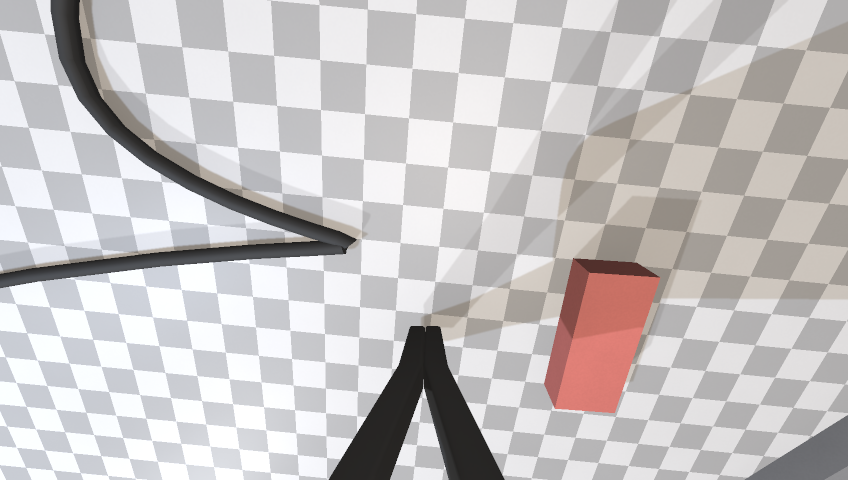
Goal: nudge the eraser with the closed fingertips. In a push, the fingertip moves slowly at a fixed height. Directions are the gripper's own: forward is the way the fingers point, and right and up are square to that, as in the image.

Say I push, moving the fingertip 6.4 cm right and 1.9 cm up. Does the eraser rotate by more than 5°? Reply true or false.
true
